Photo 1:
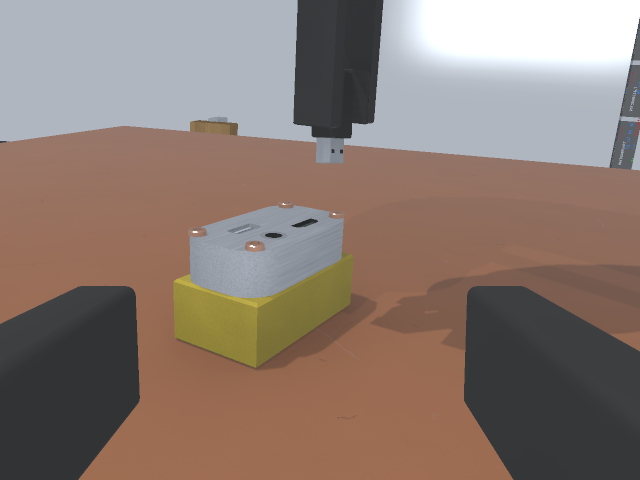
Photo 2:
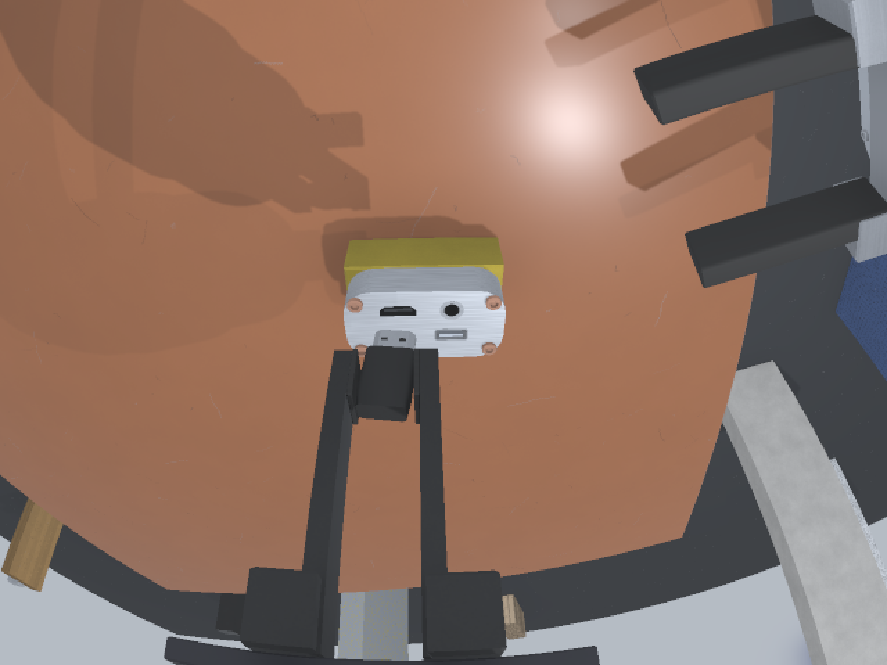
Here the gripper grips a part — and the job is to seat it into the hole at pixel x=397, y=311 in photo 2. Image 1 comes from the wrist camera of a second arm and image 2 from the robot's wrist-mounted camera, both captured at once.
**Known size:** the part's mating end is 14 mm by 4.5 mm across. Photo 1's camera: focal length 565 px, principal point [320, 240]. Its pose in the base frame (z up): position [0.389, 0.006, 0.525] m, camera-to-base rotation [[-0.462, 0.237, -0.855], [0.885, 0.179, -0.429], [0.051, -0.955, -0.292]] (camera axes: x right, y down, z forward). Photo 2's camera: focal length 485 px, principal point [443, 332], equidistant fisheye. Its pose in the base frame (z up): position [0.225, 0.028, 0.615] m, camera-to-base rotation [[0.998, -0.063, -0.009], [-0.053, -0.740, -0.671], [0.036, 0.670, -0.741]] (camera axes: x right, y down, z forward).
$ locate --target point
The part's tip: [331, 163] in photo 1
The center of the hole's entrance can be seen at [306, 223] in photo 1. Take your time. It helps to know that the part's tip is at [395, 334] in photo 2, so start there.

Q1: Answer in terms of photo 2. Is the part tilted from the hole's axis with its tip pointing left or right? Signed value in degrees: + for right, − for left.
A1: 6
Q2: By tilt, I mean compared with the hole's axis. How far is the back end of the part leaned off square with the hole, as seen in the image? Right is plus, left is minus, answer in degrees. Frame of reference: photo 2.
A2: -6°
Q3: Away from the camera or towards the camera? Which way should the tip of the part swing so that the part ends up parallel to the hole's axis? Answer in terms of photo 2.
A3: away
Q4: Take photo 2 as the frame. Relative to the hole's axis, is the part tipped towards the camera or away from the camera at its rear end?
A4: away
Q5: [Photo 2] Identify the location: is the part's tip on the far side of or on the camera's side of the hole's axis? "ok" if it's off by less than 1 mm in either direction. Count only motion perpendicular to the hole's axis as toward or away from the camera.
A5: camera's side
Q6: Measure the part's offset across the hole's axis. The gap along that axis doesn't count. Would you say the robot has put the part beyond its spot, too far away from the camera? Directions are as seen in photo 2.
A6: No
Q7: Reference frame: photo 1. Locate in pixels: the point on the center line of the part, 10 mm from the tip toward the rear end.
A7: [332, 135]
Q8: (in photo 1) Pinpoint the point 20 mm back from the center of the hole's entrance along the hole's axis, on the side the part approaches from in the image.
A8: [308, 171]
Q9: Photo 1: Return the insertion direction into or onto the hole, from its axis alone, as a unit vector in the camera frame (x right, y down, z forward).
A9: [-0.05, 0.96, 0.29]
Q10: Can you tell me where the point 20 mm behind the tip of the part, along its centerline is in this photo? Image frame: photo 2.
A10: [387, 381]
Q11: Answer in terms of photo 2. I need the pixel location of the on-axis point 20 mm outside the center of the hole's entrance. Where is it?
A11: [395, 346]
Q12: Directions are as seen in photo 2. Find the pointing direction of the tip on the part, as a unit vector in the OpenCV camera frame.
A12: [0.07, -0.74, 0.67]
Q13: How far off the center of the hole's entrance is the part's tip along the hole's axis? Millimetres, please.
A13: 24.5 mm
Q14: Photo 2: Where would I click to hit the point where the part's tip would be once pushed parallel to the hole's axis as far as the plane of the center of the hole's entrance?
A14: [398, 290]
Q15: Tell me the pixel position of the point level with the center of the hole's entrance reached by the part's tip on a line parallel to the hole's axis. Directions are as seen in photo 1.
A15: [327, 228]
